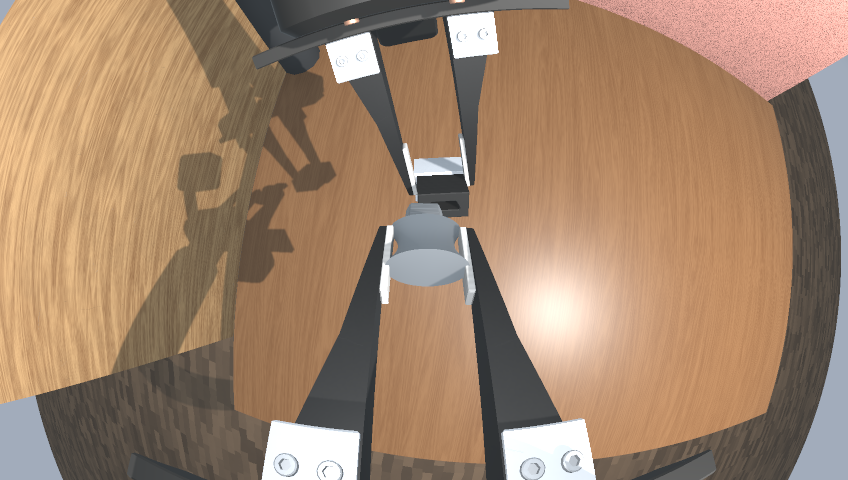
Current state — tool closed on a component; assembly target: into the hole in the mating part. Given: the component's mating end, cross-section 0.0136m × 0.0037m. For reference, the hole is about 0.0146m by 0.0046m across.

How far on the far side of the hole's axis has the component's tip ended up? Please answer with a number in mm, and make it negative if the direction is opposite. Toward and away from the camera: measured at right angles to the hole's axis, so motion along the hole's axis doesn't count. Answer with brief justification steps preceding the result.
Tip at x=424, y=207, hole at x=443, y=206
Gap along the axis ≈ 19.2 mm
Pushed straight in, it lands at x=422, y=184
Its miss has a component of 24.2 px nearer to the camera
Scale that way ≈ 1.97 px/mm
Offset = 24.2 / 1.97 = 12.3 mm
=> -12.3
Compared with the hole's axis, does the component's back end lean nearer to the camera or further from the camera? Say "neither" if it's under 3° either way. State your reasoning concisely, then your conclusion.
If it were straight, the component would be seen about 32° from end-on
It's seen about 26° from end-on
Its back end leans 32 - 26 = 6° nearer to the camera, so its tip points further from the camera
=> nearer
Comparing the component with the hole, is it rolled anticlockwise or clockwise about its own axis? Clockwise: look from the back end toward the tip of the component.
clockwise
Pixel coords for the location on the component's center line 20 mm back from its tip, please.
x=425, y=234
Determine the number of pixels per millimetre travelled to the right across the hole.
2.2
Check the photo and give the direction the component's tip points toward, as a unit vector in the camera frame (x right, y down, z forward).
[-0.03, -0.52, 0.85]
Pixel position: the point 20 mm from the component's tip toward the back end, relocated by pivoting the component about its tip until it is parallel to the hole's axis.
x=425, y=239
